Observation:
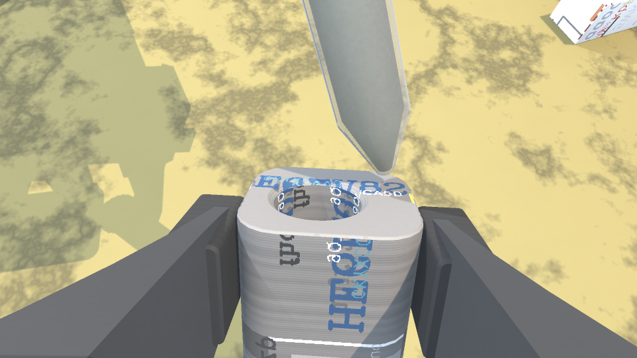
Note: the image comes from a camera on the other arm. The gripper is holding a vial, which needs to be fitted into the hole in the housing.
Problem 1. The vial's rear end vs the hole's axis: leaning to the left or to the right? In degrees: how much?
17° left
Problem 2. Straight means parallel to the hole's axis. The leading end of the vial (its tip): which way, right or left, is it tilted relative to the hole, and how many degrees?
Right, 17°
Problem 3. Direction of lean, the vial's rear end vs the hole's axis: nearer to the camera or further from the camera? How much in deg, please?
12° nearer
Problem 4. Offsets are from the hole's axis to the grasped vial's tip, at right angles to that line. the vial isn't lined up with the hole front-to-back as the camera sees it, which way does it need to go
forward, toward the camera
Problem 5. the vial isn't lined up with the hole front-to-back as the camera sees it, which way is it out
back, away from the camera
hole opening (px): [318, 196]
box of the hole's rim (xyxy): [273, 180, 362, 217]
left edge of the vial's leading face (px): [376, 172]
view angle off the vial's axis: 58°
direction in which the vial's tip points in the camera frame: [0.27, 0.81, 0.51]
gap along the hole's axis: 3.0 mm
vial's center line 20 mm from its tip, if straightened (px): [395, 76]
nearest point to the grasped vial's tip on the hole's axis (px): [318, 182]
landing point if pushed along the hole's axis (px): [383, 183]
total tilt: 21°
